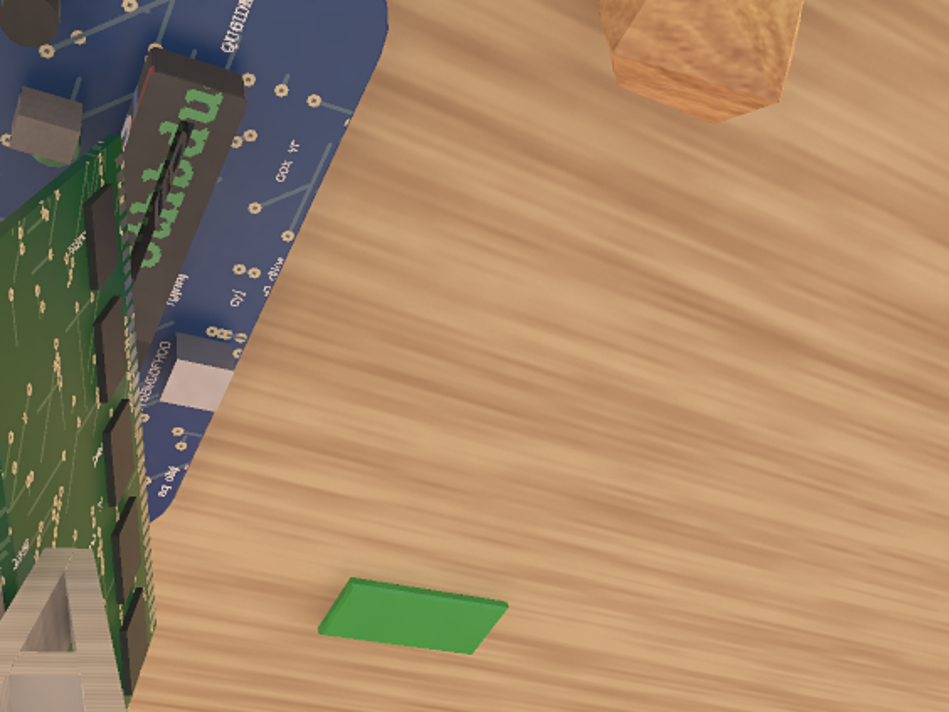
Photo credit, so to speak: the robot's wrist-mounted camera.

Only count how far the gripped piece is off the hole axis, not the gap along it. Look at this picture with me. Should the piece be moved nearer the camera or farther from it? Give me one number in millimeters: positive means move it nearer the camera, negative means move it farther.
-0.7 mm

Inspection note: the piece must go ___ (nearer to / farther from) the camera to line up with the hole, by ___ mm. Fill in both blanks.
Farther from, 0.7 mm

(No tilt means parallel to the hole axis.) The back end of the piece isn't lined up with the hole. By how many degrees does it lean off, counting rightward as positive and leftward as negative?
-13°

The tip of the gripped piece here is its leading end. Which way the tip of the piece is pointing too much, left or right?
It points too much to the right.

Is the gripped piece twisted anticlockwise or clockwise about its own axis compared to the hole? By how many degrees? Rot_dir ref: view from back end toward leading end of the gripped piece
Anticlockwise, 22 degrees

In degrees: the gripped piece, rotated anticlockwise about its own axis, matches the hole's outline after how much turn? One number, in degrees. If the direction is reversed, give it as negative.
-22

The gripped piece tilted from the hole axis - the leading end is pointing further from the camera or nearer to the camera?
Further
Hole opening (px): x=108, y=330
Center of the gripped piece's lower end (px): x=134, y=399
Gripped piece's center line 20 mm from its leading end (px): x=98, y=467
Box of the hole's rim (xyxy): [41, 127, 192, 493]
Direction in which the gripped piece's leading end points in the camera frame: [0.00, -0.36, 0.93]
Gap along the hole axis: 1.55 cm
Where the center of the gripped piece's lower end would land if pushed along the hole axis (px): x=134, y=327
